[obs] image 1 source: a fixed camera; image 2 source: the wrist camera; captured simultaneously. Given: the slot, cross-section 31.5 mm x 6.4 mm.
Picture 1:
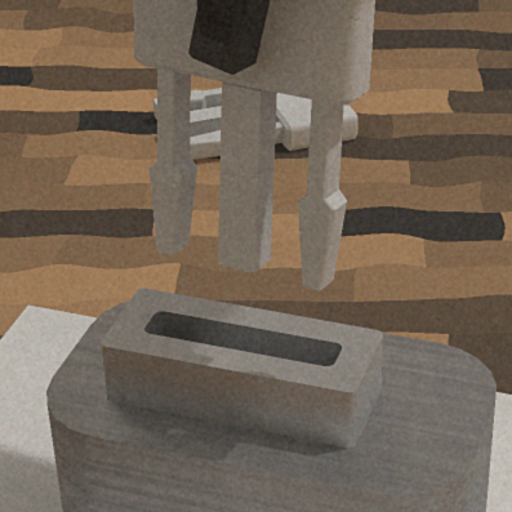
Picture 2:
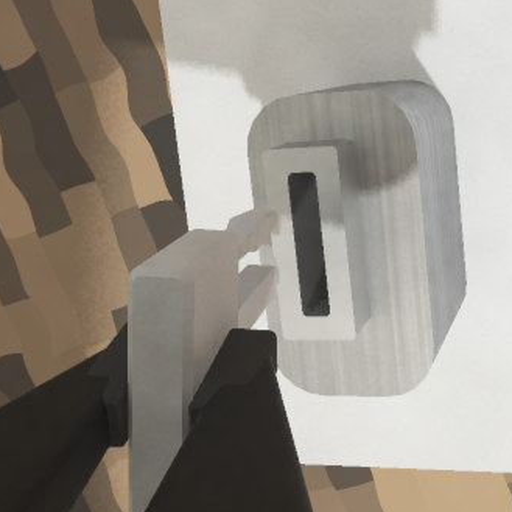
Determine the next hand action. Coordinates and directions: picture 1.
Swing the gripped clip's rear end 4 degrees left and 10 degrees closer to the camera, pivoting on its tip. Roll it 8 degrees counterclockwise, as seen from its rear end. Shift the gripped clip 1 mm left and 4 mm farther from the camera. Then push it straight in.
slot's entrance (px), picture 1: (242, 338)
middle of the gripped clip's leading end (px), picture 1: (244, 264)
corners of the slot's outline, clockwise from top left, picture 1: (156, 309), (344, 344), (332, 367), (141, 332)
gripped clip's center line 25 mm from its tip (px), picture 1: (249, 103)
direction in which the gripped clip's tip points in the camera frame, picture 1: [-0.07, 0.88, 0.47]
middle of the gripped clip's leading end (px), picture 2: (261, 279)
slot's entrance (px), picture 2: (309, 245)
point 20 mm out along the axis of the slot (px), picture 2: (268, 275)
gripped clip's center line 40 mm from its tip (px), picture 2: (184, 371)
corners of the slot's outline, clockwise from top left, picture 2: (286, 173), (315, 171), (330, 316), (302, 317)
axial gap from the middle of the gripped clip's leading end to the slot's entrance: 16 mm
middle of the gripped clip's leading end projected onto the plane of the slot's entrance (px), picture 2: (295, 255)
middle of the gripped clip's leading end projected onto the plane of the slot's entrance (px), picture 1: (247, 352)
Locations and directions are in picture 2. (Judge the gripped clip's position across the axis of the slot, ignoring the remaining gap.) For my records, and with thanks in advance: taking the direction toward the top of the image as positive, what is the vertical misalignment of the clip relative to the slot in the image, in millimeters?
-2 mm
